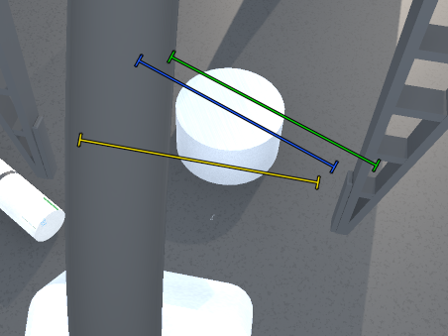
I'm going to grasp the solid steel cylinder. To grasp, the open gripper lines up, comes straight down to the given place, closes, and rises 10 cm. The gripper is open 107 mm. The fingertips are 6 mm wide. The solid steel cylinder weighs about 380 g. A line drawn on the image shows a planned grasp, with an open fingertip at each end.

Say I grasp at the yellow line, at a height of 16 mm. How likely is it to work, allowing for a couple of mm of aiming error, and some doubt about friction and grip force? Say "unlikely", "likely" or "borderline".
unlikely
